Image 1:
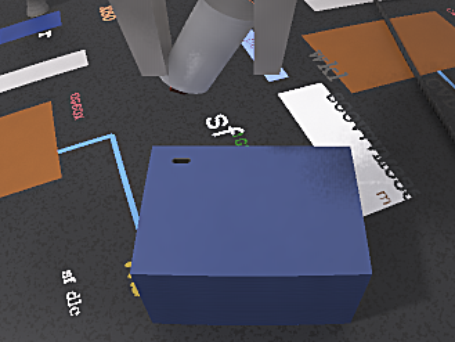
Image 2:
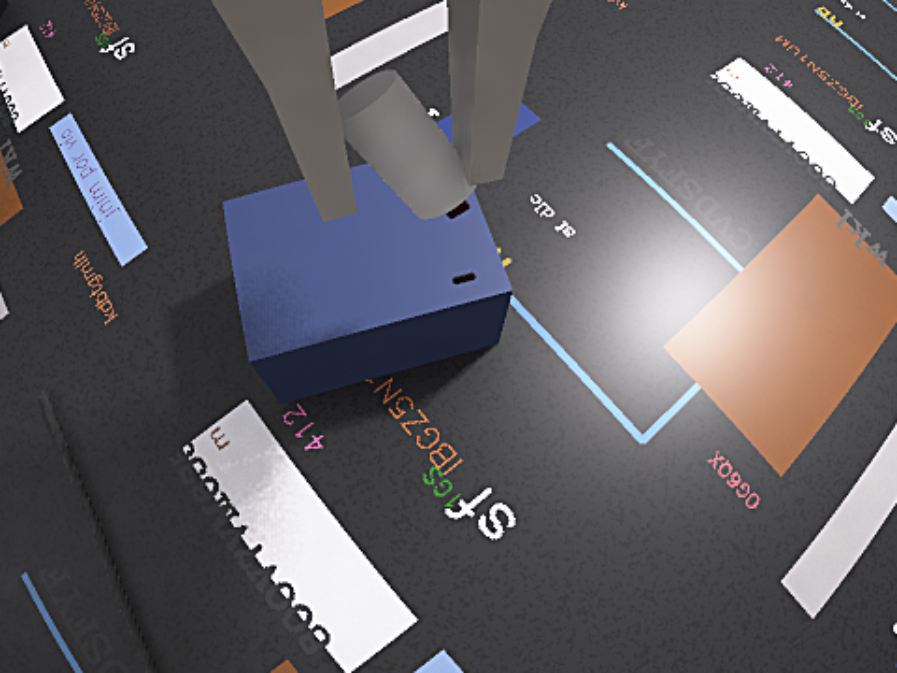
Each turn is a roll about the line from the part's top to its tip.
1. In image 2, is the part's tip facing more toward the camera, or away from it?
away
